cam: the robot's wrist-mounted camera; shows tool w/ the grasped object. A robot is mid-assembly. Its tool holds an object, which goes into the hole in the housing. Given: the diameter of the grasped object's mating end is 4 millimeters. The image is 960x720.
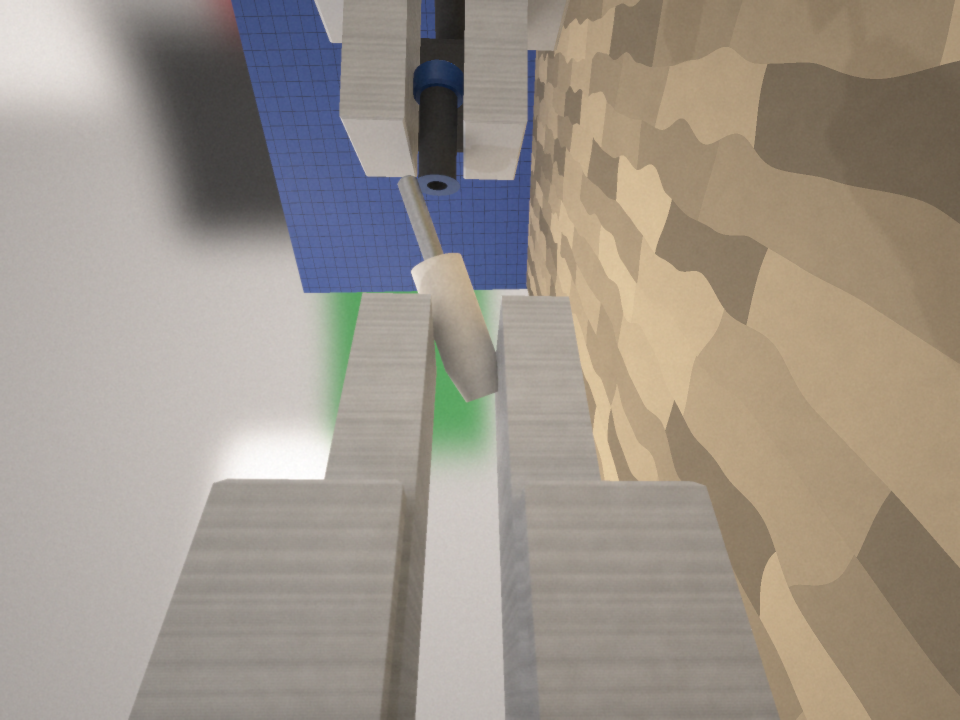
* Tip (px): (406,179)
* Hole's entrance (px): (437,185)
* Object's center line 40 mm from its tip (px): (474,371)
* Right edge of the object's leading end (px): (413,177)
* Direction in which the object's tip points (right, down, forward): [-0.33, -0.94, 0.06]
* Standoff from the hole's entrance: 0.15 cm
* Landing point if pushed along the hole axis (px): (406,171)
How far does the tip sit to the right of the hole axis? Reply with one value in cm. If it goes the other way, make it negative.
-0.62
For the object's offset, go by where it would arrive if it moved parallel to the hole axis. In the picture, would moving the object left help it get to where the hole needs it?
No
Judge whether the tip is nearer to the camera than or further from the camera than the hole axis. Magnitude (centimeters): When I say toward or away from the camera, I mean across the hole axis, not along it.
Nearer, 0.50 cm
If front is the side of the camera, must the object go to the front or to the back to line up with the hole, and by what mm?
To the back, 5.0 mm.
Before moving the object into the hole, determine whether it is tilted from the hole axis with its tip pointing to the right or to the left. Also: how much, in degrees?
Left, 20 deg
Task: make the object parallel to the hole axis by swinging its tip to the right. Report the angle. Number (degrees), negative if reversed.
20
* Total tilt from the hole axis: 20 deg
